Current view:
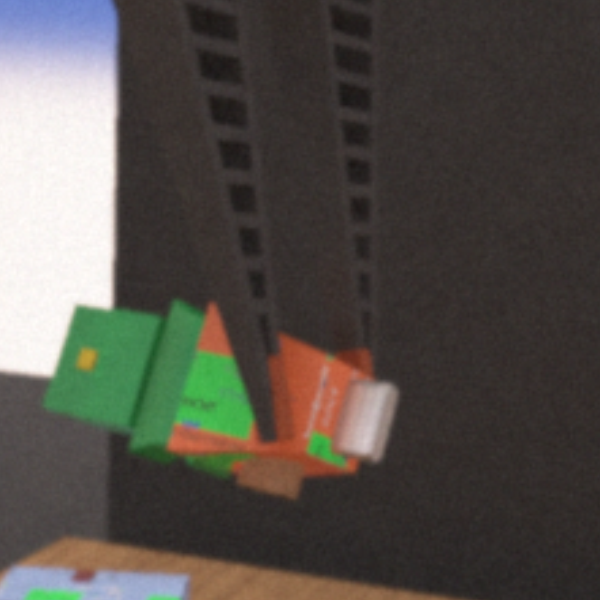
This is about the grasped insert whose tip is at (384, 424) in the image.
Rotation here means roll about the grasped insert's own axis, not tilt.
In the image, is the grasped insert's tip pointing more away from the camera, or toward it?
toward
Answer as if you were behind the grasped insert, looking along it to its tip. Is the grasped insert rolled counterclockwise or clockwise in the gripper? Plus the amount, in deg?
counterclockwise, 19 degrees
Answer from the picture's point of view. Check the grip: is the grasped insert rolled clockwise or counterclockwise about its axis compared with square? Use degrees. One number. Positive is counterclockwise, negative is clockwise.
-19
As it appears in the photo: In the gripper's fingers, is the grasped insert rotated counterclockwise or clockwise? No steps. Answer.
clockwise
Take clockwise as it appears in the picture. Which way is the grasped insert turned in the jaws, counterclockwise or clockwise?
clockwise
